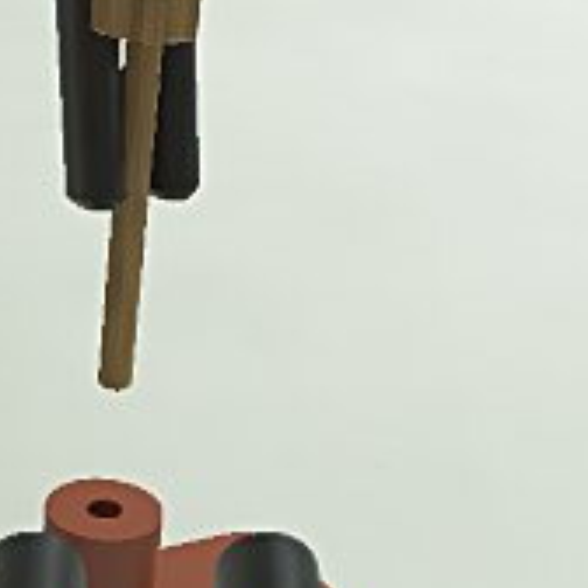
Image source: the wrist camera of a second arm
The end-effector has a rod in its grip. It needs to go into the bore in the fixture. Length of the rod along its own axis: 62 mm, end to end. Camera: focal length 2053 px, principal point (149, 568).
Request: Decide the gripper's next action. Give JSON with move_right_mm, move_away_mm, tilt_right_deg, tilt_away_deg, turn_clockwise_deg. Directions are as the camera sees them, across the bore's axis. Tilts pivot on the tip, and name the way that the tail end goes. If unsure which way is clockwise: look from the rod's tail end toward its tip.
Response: {"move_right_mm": 0.1, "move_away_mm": 0.0, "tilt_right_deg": 0, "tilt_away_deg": 0, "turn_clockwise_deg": 0}
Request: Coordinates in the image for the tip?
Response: (114, 384)
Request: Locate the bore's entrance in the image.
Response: (104, 508)
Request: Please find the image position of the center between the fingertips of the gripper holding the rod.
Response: (133, 202)
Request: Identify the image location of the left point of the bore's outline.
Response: (86, 507)
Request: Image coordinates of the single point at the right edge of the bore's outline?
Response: (121, 510)
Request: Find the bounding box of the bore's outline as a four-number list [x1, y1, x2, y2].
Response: [86, 499, 121, 517]
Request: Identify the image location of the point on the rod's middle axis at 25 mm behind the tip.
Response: (127, 230)
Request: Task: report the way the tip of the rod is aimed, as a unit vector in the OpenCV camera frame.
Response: [-0.09, 0.84, 0.53]
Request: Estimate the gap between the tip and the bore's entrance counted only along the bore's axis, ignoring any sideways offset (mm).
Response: 21.8
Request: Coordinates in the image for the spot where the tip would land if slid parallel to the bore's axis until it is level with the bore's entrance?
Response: (103, 508)
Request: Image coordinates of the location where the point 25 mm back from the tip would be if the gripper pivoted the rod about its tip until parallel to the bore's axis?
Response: (128, 231)
